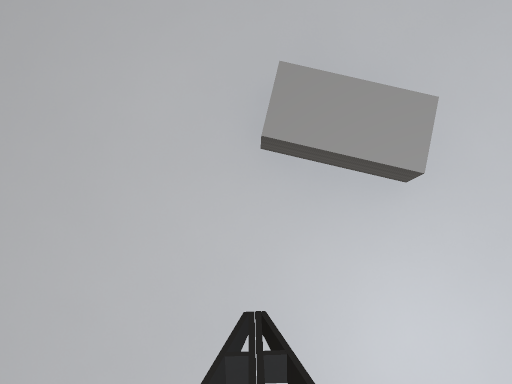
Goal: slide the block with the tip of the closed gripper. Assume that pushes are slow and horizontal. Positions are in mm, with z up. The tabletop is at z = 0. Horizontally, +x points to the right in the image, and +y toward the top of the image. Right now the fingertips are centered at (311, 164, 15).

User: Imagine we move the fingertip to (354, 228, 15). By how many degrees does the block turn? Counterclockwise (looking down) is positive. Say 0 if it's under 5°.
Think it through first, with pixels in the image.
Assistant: The push goes from (254, 320) to (373, 139).
In the image, it goes mostly up.
The center of mass is at (345, 124). Projected to the push's height, it's at (348, 119).
The push's line passes right of the center of mass.
Pushing up, right of the center of mass, turns it counterclockwise.
Answer: 22
